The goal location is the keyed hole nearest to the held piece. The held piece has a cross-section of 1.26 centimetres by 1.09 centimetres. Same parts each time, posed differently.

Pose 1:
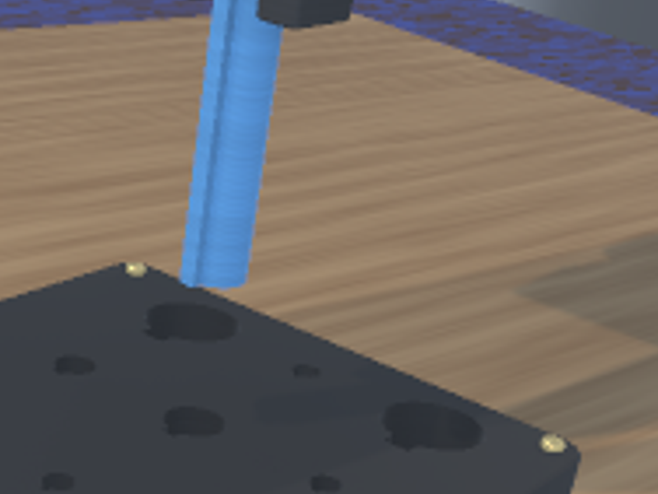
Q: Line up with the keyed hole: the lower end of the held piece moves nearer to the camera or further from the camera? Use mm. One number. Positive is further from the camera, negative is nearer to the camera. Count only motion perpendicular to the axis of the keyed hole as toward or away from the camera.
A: 0

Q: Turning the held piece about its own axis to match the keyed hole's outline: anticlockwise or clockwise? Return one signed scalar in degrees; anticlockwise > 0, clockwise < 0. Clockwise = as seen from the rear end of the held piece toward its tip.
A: 0

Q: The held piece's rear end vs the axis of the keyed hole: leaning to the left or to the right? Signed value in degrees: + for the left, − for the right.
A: 0

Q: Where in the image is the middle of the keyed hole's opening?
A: [194, 421]

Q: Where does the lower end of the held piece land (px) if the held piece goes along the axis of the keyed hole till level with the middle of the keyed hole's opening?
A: [194, 421]

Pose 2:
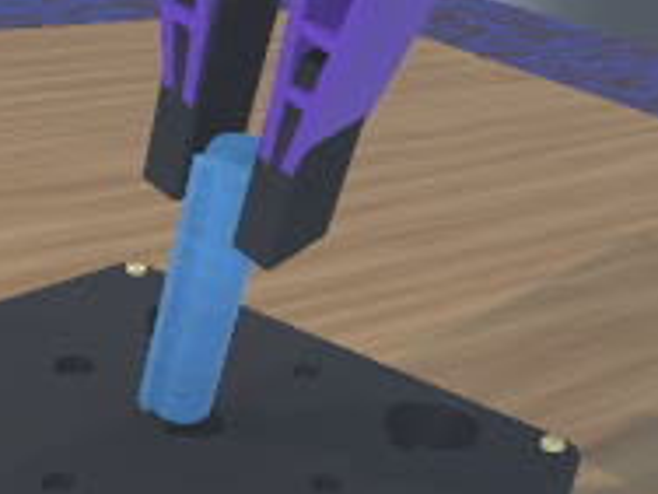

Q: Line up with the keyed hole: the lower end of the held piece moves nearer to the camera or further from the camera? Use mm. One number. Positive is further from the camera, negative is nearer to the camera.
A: -1

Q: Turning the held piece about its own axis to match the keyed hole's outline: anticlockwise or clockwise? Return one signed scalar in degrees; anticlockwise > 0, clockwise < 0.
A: 29

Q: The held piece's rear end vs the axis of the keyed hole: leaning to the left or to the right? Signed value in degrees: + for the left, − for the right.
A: -5

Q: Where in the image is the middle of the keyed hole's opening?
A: [194, 421]

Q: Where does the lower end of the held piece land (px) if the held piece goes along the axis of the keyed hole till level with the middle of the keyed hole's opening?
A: [177, 416]

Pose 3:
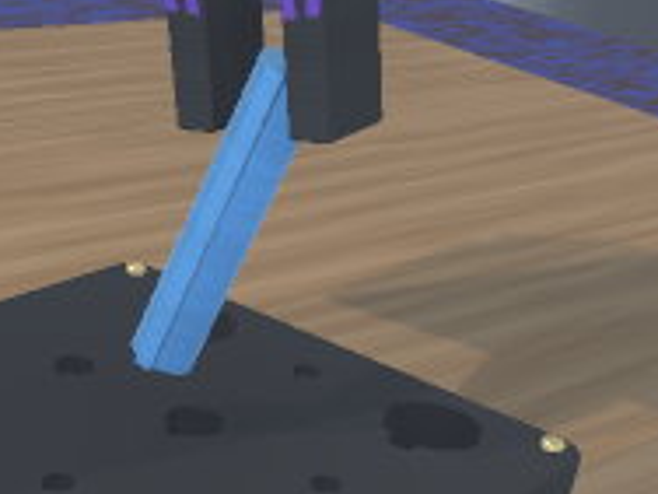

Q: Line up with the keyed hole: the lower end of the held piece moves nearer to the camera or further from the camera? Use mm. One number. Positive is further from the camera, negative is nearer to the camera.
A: 3

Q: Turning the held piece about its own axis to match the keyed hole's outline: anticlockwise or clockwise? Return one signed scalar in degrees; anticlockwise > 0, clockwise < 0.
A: -11

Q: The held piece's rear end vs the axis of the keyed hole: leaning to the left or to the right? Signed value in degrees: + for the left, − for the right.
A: -16

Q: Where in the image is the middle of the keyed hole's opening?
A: [194, 421]

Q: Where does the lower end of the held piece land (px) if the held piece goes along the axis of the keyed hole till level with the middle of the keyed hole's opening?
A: [154, 422]

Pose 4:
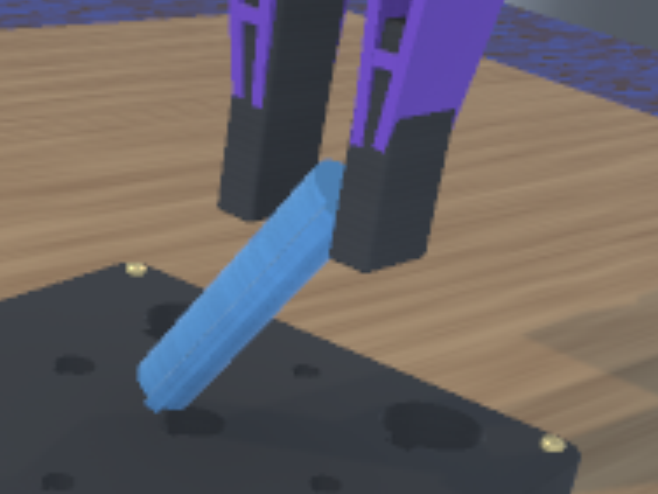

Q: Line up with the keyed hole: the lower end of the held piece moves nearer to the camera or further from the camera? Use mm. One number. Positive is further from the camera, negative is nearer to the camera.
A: -2

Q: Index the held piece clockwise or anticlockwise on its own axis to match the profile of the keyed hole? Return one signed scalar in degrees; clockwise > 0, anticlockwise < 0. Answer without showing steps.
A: 25

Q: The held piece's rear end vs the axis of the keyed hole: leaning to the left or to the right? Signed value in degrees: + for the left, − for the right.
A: -26

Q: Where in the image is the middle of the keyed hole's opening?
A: [194, 421]

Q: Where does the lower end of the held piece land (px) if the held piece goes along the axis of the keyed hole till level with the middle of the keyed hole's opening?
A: [161, 412]

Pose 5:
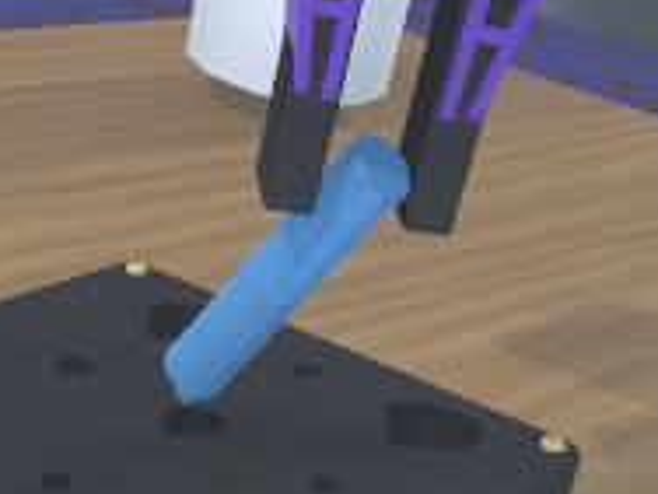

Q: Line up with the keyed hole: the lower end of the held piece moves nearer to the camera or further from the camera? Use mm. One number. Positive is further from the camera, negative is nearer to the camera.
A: 3

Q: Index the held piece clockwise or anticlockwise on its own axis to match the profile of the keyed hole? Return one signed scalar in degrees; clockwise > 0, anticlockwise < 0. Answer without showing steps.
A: 31

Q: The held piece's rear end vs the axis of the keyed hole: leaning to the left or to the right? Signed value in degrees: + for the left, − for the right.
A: -27

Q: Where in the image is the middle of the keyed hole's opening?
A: [194, 421]

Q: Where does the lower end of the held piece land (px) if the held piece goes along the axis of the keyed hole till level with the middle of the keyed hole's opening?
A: [184, 426]

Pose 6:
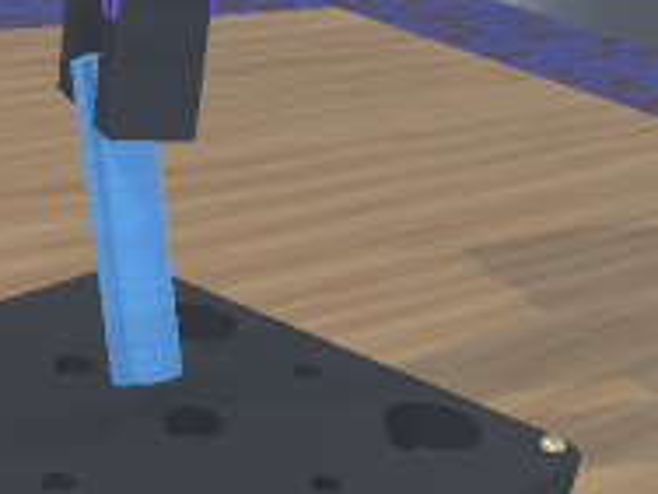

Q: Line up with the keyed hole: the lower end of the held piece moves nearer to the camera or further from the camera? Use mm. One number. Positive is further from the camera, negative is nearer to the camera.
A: -1

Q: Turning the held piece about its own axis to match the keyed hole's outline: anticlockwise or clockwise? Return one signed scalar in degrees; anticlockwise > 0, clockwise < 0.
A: 10

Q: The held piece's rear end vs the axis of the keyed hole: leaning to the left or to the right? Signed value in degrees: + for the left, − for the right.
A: 13

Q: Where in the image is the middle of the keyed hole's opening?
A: [194, 421]

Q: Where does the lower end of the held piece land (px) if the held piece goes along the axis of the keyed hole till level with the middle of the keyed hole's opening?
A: [145, 412]

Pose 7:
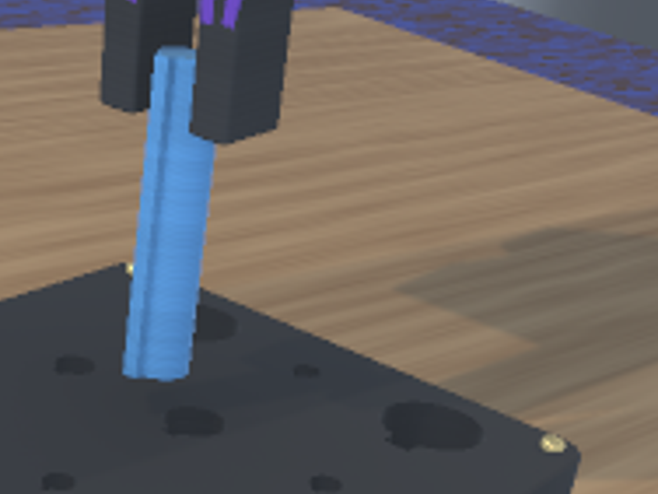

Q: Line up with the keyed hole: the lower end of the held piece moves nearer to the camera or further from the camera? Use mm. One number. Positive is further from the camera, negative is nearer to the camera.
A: -4

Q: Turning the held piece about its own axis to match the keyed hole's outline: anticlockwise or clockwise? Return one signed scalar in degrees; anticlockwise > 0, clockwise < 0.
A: 2

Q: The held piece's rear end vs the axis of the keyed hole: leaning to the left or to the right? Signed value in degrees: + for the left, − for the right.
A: 0

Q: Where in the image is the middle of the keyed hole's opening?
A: [194, 421]

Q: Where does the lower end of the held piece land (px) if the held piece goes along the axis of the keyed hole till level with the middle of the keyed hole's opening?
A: [152, 405]
